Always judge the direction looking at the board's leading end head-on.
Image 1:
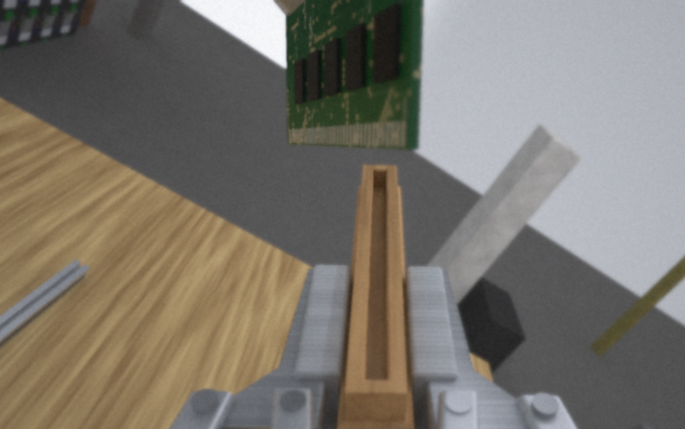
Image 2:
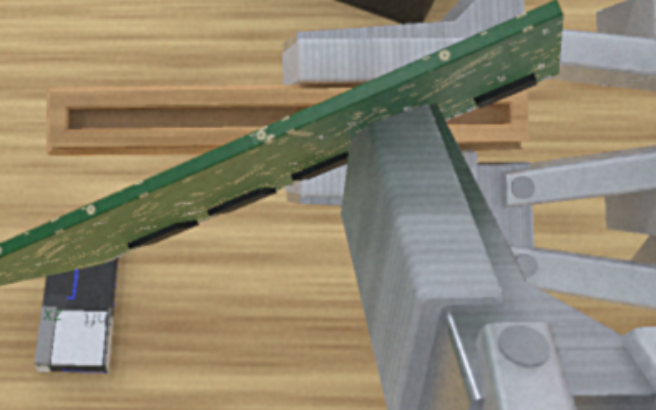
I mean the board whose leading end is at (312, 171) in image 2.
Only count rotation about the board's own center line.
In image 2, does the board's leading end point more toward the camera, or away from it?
away

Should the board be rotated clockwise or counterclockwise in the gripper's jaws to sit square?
counterclockwise

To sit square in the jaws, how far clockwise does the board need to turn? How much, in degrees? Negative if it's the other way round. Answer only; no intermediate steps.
-21
